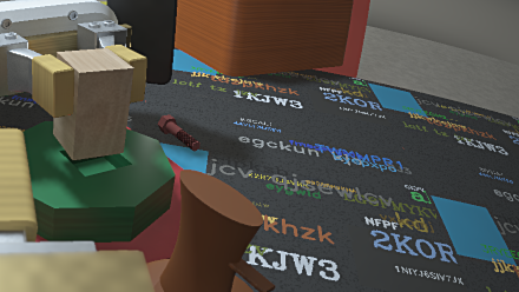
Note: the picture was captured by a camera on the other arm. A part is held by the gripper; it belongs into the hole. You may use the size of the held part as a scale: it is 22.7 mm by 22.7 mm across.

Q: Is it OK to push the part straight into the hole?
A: Not yet. Tilt the part's rear end 2.2 degrees left, pivoting on its tip. Twist it 6.1 degrees counterclockwise, as seen from its rear end. Move the part 4 mm right and 6 mm farther from the camera. Then slide it straight in.

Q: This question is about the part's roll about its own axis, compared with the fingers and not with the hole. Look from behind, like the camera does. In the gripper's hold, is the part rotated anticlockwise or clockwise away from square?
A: It's rotated clockwise by 6.2 degrees.

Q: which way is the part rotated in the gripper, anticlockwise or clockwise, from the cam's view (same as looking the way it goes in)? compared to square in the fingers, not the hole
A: clockwise

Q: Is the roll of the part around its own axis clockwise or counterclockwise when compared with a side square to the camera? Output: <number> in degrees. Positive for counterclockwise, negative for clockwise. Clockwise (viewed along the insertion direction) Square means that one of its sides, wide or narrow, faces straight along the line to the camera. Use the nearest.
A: 26.1
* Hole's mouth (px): (95, 157)
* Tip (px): (87, 143)
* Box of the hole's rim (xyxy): [59, 140, 132, 176]
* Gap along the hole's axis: 10 mm
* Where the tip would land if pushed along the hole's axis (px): (86, 163)
